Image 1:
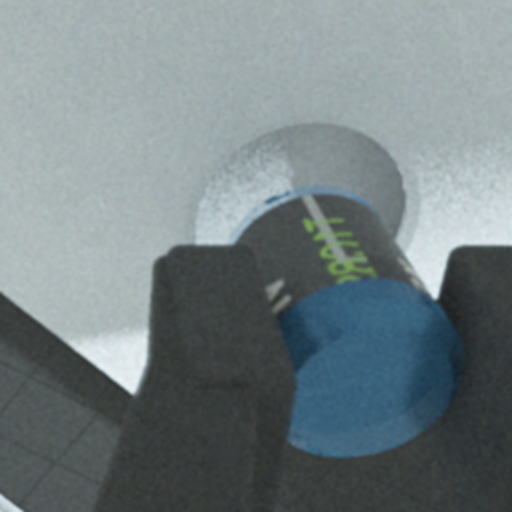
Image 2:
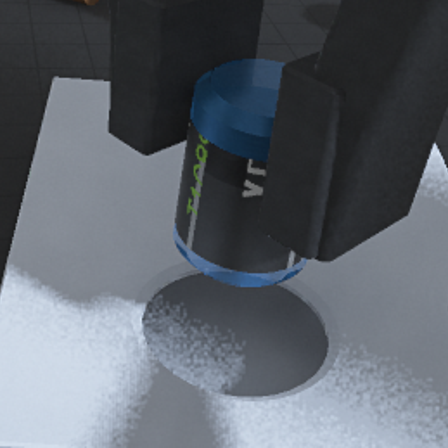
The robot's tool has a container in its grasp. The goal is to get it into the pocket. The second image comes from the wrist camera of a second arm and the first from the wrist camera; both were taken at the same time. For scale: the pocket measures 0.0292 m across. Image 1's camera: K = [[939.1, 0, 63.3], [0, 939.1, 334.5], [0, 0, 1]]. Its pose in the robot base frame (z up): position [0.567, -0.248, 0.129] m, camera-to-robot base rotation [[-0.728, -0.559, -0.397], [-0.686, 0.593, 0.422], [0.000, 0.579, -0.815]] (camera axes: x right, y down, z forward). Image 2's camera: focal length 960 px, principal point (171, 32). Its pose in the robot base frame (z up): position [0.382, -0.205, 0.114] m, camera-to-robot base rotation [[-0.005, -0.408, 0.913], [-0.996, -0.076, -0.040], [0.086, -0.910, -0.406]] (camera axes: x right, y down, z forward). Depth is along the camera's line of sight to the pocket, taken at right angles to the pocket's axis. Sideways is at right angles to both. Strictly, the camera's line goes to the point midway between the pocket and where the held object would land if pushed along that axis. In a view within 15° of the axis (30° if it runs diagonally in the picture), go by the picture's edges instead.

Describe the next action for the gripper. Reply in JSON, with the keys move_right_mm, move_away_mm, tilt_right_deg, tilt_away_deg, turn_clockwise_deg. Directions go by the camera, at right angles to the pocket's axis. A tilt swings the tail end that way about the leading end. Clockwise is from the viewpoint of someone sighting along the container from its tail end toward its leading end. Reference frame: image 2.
{"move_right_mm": 1.1, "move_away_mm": -3.4, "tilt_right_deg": -2, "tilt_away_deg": 1, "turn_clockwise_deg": 0}
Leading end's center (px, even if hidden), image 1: (299, 252)
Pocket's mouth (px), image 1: (301, 224)
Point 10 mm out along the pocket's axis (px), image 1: (317, 261)
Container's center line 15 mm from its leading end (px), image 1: (331, 318)
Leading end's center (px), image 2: (239, 250)
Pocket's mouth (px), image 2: (235, 322)
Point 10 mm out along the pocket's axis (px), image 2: (243, 270)
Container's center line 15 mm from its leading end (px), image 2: (254, 169)
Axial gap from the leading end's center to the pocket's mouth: 11.1 mm
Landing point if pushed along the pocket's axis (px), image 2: (231, 306)
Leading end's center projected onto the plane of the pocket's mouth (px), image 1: (282, 211)
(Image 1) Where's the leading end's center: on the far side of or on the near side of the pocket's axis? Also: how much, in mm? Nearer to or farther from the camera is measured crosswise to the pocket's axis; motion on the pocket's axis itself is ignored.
3.1 mm to the near side
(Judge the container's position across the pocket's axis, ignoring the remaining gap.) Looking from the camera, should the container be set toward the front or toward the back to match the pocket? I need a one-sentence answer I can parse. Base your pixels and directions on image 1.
It should be set toward the back.
